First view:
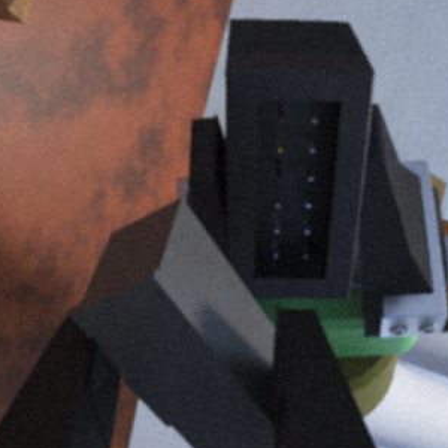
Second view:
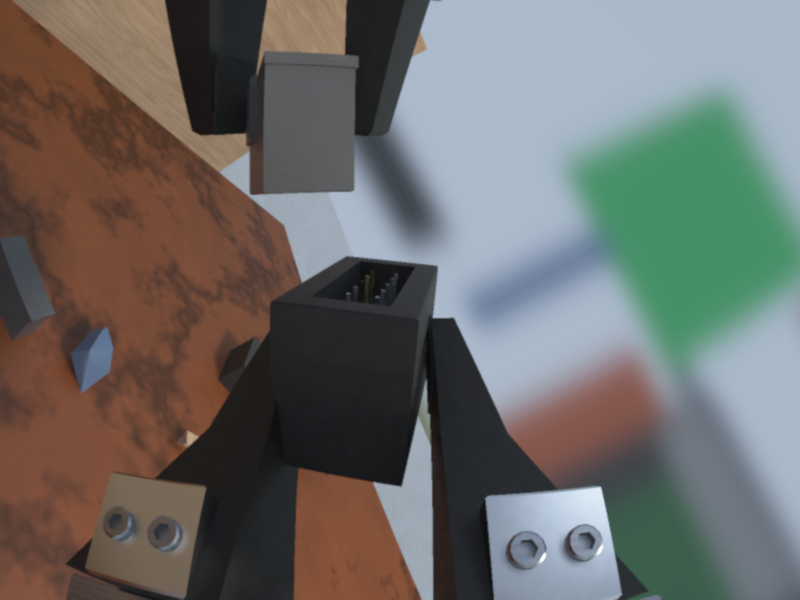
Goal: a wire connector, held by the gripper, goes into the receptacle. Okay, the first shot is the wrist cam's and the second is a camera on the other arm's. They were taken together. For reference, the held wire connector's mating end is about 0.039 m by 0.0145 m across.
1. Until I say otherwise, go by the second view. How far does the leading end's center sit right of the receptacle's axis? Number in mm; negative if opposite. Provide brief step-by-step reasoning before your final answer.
Leading end at (291, 193), receptacle at (372, 278)
Gap along the axis ≈ 17.9 mm
Pushed straight in, it lands at (288, 281)
Its miss has a component of 84.5 px left
Scale that way ≈ 4.71 px/mm
Offset = 84.5 / 4.71 = 17.9 mm
=> -17.9
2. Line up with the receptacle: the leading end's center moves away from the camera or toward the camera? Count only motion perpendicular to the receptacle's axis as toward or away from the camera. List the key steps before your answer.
The second view: leading end at (291, 193), receptacle at (372, 278)
The first view: leading end at (208, 298), receptacle at (294, 196)
Let g be the gap along the axis, d the offset away from the second view's camera, and s the offset to the right in the second view
s ≈ -17.9 mm
In the second view it looks 15.9 mm out along the axis: 0.98 g + 0.22 d + 0.02 s = 15.9
In the first view it looks 15.9 mm out along the axis: 0.51 g - 0.85 d - 0.12 s = 15.9
Solving: g = 17.8 mm, d = -5.5 mm
=> Away
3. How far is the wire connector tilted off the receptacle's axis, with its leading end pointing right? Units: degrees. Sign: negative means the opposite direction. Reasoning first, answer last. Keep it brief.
Leading end at (291, 193)
20 mm back along its center line: (292, 94)
If it were straight, that would be at (298, 94)
The difference has a component of 7.1 px left
At about 5.0 px/mm, that's 7.1 / 5.0 = 1.4 mm
Its tail end leans asin(1.4 / 20) = 4° that way, so its leading end points right
=> 4
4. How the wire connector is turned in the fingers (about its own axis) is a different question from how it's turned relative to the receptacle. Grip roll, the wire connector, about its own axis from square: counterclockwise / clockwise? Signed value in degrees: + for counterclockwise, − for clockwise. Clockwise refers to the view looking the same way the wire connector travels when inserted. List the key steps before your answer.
Across its leading end, its midline runs from (255, 194) to (326, 192)
Square in the fingers, that would run from (258, 194) to (326, 192)
So it's rolled about 31° counterclockwise
=> 31
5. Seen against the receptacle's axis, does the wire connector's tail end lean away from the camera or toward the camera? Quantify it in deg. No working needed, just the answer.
Away, 2 deg
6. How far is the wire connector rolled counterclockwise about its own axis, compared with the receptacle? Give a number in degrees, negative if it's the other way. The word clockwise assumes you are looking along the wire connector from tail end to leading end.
31
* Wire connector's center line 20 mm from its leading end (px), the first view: (193, 379)
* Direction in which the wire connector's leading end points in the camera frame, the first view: [0.07, -0.60, 0.79]
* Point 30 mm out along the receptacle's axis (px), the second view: (383, 140)
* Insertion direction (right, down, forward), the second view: [-0.08, 0.96, 0.26]
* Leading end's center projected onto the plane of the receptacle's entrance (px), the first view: (213, 241)
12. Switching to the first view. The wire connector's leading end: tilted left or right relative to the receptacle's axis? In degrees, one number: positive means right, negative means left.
4
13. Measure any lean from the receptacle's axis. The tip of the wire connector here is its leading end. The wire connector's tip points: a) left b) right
b
